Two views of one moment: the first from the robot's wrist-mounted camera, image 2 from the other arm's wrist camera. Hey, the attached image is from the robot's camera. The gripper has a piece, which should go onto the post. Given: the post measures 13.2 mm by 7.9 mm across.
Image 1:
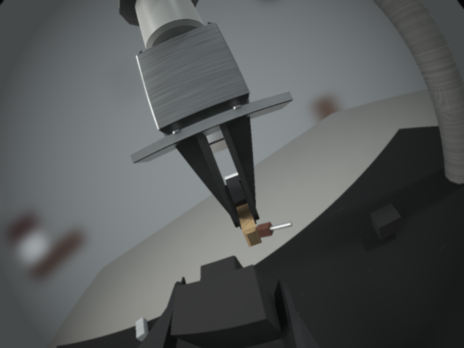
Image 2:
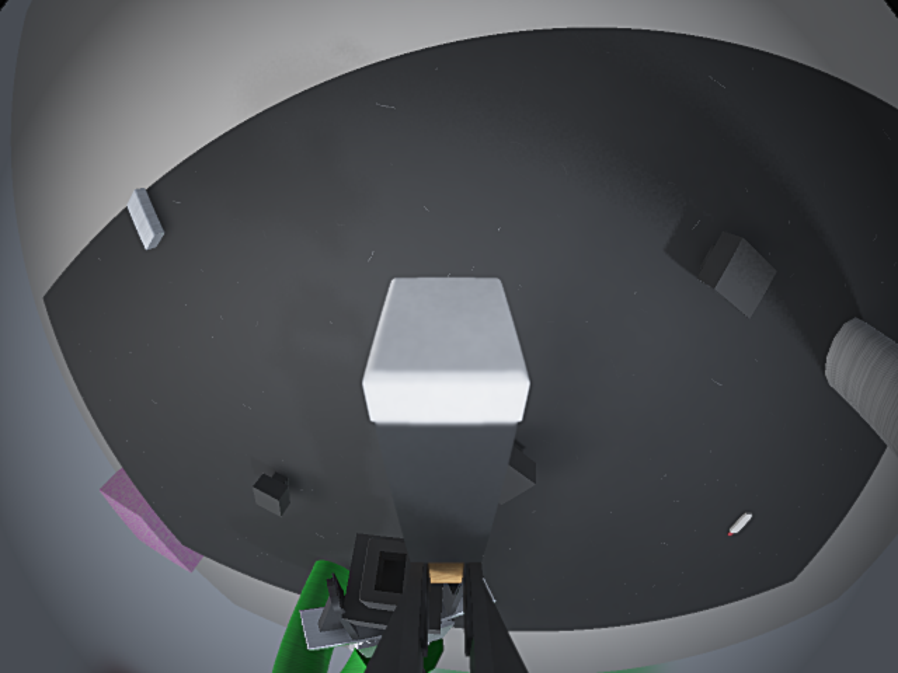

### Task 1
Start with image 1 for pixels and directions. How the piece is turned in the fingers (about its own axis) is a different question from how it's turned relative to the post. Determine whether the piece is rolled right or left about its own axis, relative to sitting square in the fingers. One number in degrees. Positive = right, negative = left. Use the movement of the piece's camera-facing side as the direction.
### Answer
-23
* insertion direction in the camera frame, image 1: [-0.10, -0.38, 0.92]
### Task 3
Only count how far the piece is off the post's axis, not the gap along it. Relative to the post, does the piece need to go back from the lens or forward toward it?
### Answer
Forward toward the lens, 5 mm.
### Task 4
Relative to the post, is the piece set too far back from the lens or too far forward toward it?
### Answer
Too far back from the lens, 5 mm.
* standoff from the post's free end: 17 mm
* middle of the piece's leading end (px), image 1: [226, 273]
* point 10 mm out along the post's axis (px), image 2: [446, 571]
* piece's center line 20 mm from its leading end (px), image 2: [397, 584]
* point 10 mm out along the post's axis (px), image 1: [257, 251]
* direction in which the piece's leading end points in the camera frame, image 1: [-0.10, -0.41, 0.91]
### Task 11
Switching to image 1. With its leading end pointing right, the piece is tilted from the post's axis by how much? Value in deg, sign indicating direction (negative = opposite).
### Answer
+1
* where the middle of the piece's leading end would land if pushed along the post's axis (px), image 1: [224, 250]
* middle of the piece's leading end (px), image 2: [390, 571]
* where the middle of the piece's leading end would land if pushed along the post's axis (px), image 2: [382, 556]
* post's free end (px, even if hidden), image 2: [446, 562]
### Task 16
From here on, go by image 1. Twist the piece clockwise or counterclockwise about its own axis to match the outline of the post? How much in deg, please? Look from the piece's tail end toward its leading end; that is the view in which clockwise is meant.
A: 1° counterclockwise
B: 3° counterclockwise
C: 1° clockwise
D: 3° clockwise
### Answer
D
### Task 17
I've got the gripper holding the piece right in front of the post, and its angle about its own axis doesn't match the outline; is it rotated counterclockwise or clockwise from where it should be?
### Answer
It's rotated 3° counterclockwise from where it should be.
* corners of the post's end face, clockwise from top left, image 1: [246, 234], [254, 231], [259, 243], [251, 246]
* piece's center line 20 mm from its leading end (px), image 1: [230, 308]
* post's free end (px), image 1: [253, 239]
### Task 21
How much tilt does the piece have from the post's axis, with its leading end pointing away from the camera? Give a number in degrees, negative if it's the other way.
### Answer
-2
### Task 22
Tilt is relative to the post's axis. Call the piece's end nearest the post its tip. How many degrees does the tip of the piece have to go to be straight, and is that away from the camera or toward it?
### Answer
2°, away from the camera
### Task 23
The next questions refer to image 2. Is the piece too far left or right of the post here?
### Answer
left
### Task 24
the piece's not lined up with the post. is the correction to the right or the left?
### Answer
to the right
